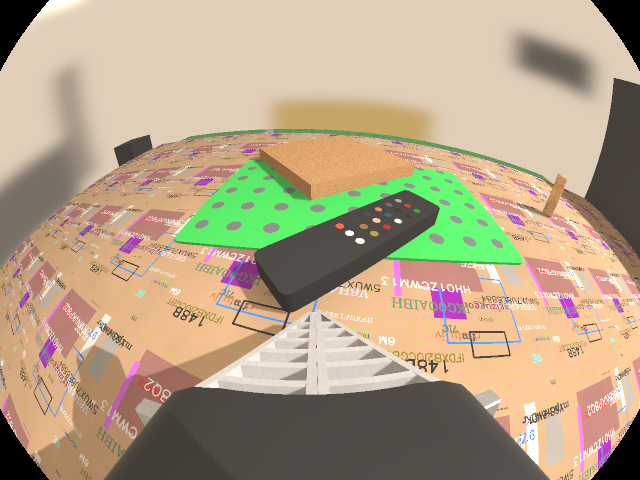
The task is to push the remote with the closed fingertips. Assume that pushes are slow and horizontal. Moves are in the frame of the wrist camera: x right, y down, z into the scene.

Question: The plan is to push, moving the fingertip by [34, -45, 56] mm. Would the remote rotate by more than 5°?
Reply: Yes
